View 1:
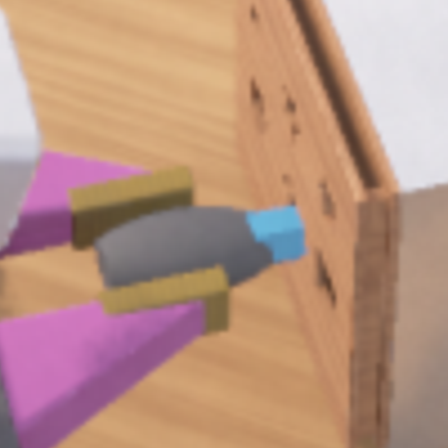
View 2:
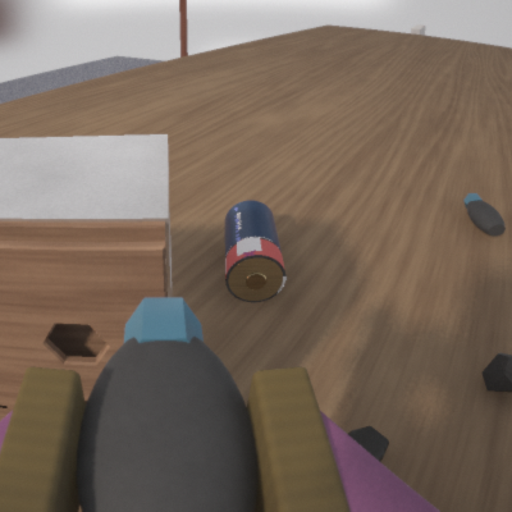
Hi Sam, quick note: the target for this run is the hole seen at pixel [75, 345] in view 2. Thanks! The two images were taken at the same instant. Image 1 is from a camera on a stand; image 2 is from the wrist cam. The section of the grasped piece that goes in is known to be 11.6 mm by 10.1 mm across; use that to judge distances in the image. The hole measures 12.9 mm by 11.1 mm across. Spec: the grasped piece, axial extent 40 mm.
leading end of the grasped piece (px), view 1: (297, 232)
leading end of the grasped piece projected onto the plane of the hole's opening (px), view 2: (163, 277)
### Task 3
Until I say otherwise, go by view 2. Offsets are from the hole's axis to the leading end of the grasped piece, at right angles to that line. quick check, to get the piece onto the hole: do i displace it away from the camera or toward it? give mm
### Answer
away from the camera, 21 mm
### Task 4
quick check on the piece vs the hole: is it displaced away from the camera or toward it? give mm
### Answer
toward the camera, 21 mm
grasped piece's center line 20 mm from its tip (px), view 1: (200, 250)
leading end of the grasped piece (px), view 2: (163, 322)
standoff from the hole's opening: 12 mm
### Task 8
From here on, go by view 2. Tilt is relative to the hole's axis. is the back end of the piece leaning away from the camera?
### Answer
no
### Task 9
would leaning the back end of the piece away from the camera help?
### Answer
yes
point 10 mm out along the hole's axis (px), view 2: (67, 381)
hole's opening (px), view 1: (327, 209)
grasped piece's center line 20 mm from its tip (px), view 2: (165, 419)
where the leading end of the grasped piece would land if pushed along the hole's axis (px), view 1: (355, 220)
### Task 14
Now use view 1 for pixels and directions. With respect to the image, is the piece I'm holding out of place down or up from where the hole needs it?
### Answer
down
